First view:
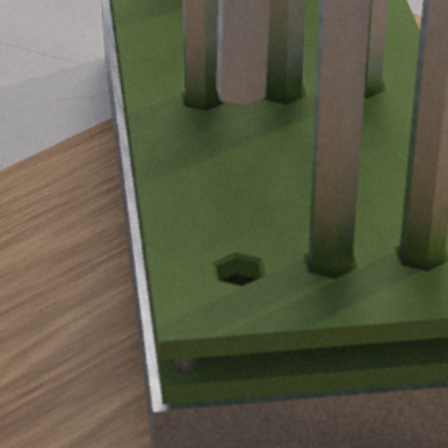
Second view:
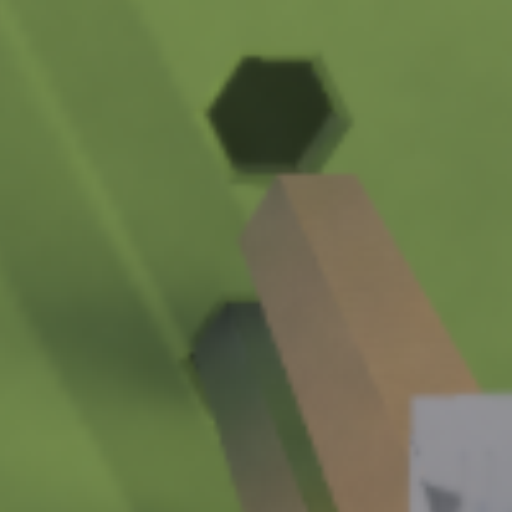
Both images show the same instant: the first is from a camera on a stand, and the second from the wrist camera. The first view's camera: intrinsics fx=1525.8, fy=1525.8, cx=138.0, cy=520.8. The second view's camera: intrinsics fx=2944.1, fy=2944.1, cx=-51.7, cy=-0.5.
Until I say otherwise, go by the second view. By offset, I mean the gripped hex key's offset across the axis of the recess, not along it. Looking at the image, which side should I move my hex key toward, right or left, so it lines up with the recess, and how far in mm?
Right, 1.9 mm
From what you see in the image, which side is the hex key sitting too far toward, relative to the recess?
The left
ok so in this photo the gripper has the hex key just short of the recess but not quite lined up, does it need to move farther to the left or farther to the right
farther to the right
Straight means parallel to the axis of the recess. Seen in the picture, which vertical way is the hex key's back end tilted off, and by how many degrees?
Down, 2°
